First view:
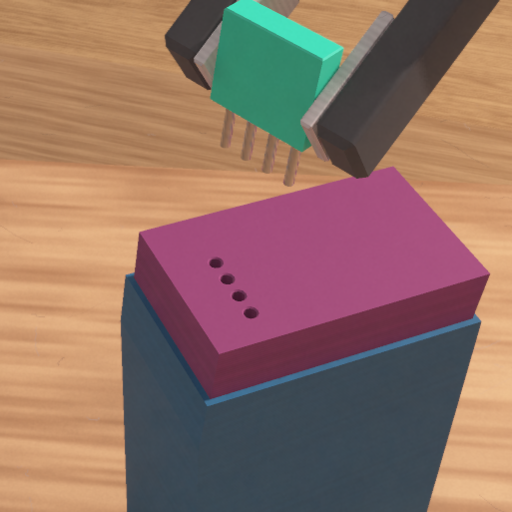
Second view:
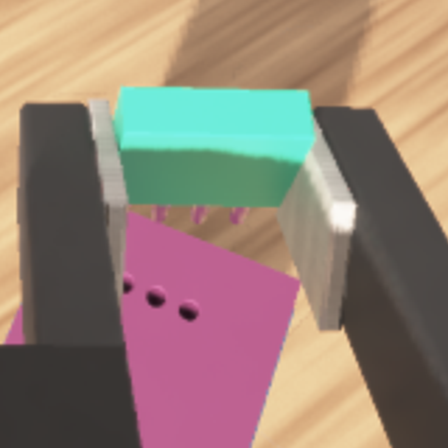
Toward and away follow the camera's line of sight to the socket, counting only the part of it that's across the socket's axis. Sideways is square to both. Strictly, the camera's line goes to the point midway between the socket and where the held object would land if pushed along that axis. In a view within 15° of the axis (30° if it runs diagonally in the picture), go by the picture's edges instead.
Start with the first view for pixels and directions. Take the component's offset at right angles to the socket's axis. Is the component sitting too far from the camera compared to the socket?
Yes
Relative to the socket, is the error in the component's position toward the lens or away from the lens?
Away from the lens
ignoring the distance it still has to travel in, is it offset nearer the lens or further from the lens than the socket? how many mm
further from the lens, 2 mm
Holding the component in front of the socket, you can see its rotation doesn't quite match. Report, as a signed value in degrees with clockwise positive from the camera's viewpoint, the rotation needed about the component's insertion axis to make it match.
+23 degrees
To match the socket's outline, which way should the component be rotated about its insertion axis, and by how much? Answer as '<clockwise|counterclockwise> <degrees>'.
clockwise 23
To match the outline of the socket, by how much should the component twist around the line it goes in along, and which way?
Clockwise, 23°.
